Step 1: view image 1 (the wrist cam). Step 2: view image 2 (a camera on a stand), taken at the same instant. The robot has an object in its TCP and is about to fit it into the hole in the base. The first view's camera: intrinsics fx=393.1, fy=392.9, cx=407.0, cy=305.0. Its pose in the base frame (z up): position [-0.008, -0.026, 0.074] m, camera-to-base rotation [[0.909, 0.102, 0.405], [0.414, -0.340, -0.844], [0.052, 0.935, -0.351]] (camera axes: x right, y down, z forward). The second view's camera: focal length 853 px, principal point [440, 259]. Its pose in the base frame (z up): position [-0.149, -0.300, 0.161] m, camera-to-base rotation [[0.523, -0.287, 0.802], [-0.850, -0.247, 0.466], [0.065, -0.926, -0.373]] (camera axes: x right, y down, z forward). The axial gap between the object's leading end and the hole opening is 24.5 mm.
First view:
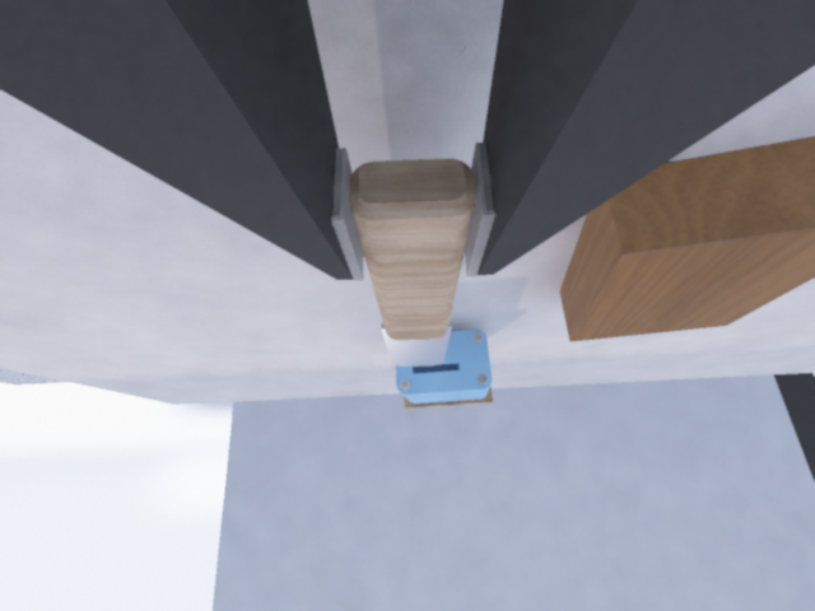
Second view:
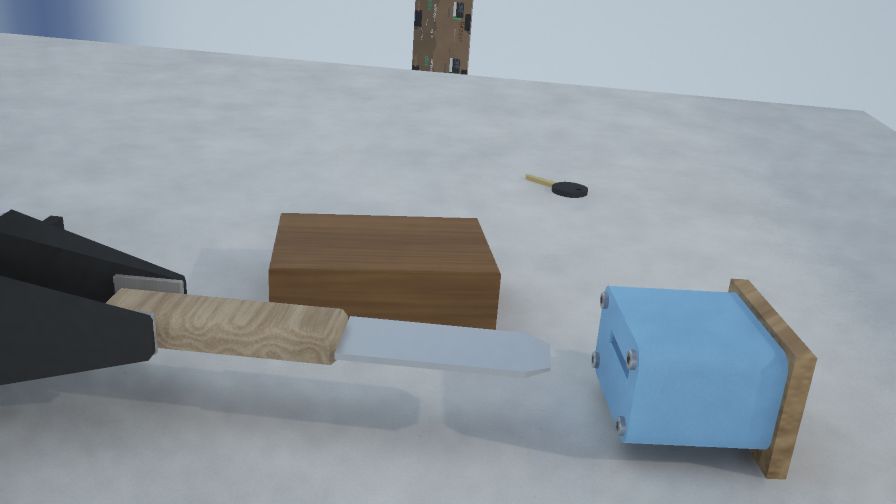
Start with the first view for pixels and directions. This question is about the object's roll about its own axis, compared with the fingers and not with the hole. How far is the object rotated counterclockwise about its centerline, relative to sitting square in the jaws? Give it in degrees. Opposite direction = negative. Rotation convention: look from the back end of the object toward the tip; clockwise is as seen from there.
0
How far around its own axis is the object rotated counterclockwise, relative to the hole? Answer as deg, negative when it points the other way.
-2
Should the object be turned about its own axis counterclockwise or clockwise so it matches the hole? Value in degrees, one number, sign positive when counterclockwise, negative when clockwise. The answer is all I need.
2
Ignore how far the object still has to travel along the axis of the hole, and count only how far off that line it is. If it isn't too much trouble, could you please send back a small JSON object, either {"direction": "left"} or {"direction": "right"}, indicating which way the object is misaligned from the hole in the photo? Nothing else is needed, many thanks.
{"direction": "left"}
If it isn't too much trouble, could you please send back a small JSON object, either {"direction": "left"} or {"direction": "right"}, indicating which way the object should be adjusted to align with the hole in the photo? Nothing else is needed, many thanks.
{"direction": "right"}
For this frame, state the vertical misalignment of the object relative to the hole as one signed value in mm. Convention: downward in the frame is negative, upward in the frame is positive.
-3 mm
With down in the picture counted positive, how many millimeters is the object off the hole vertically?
3 mm
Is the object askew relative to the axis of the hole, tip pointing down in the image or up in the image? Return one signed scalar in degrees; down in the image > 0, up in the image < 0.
1
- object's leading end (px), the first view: [417, 364]
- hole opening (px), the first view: [435, 368]
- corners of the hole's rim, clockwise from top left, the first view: [411, 366], [458, 362], [459, 369], [412, 373]
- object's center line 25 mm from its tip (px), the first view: [417, 353]
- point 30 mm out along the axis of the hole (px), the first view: [431, 356]
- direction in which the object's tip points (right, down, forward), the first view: [0.03, 0.36, 0.93]
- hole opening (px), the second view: [618, 356]
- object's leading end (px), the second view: [550, 357]
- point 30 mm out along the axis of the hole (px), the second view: [529, 351]
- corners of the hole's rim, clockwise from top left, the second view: [611, 332], [628, 371], [626, 382], [609, 342]
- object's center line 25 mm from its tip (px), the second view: [473, 349]
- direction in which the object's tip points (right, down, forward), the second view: [0.99, 0.09, -0.06]
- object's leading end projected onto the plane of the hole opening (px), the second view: [624, 360]
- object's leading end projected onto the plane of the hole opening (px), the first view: [422, 373]
